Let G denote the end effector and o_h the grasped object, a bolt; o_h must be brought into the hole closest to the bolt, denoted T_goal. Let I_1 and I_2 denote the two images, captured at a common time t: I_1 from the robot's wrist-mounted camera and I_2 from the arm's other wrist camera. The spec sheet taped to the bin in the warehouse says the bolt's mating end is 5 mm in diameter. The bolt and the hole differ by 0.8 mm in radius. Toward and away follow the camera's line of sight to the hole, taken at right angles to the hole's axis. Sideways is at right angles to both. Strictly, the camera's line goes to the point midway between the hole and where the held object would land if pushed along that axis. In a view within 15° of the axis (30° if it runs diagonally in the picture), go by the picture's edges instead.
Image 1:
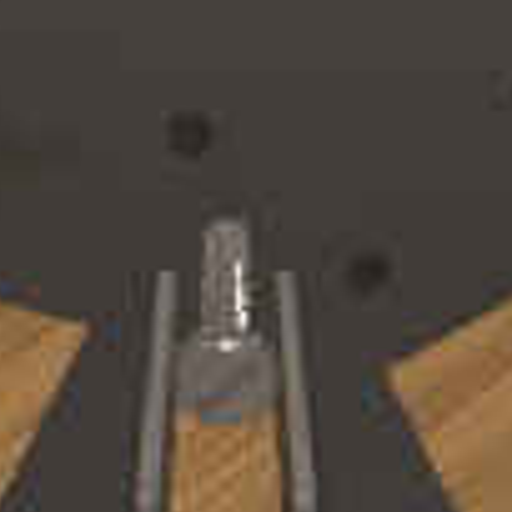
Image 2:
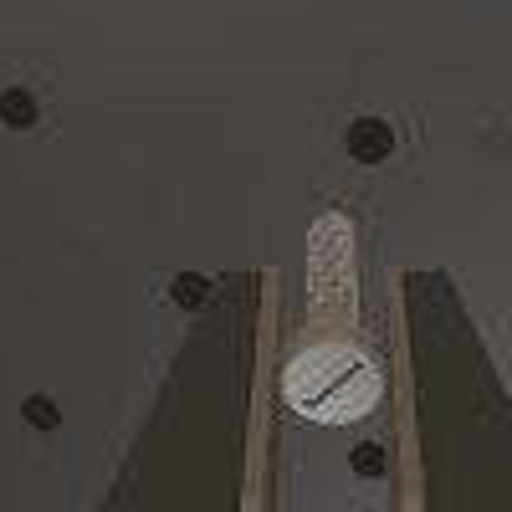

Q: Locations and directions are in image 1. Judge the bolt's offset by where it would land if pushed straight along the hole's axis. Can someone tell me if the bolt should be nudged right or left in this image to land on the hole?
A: It should be nudged right.
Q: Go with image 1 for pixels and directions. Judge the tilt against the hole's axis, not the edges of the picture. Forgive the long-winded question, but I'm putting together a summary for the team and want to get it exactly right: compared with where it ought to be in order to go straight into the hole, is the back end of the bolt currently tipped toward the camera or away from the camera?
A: Toward
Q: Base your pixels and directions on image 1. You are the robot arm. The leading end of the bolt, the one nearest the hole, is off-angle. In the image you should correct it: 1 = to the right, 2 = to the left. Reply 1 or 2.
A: 2
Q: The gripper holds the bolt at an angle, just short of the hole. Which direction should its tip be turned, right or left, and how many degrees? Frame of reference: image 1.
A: Left, 11.3 degrees
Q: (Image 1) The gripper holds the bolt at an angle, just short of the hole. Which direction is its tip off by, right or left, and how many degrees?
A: Right, 11.3 degrees
